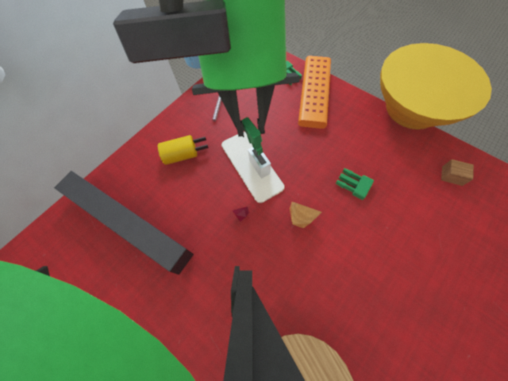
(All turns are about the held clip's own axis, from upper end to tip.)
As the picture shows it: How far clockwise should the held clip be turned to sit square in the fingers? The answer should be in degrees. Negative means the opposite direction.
23.2
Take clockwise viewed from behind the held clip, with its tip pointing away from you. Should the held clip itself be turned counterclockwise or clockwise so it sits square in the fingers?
Clockwise
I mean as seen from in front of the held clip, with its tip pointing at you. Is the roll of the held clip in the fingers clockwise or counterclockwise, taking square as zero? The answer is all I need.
Clockwise
